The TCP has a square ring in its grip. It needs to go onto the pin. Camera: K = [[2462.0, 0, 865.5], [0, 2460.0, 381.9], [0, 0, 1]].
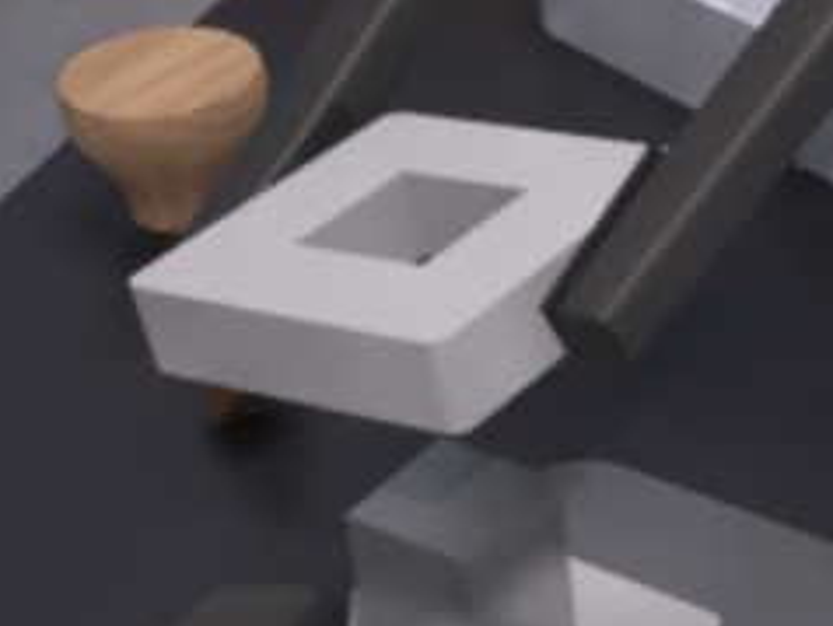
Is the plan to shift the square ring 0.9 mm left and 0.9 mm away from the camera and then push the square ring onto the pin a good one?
Not yet. Tilt the square ring's upper end 6° right and 6° towards the camera, pivoting on its bottom. Then make that move, and slide it straight on.
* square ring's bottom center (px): x=434, y=303
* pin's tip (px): x=453, y=498
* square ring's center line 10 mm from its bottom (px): x=417, y=236
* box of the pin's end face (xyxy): [344, 436, 561, 563]
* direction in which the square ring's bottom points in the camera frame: [0.14, 0.86, 0.50]
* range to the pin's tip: 34.9 cm
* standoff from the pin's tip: 32.8 mm
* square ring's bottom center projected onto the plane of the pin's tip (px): x=461, y=500
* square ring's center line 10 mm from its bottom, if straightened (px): x=426, y=238
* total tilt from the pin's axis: 9°
